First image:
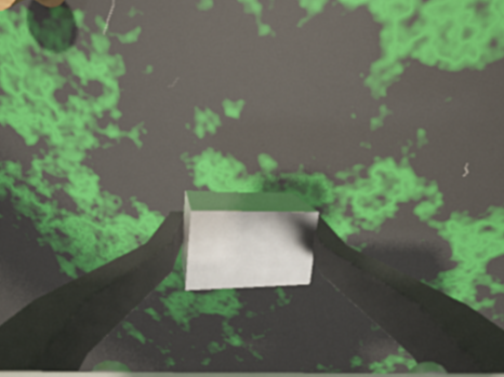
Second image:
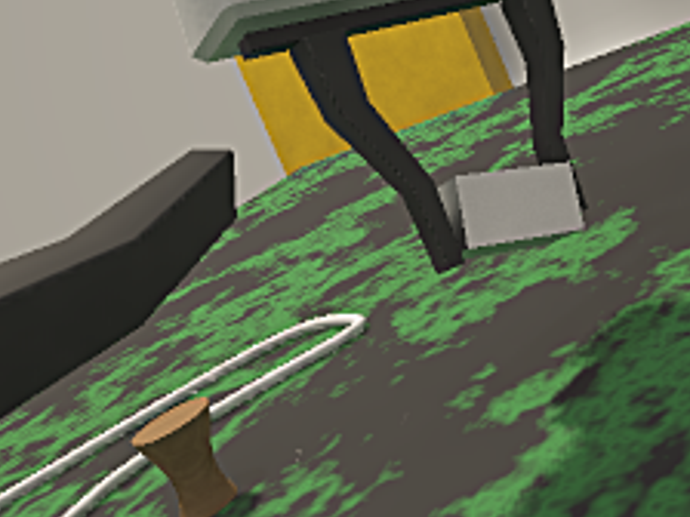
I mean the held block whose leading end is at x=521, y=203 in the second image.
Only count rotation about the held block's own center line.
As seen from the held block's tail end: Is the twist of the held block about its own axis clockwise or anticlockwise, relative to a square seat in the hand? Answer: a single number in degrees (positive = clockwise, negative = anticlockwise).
-13
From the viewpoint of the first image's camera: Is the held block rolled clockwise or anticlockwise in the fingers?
anticlockwise
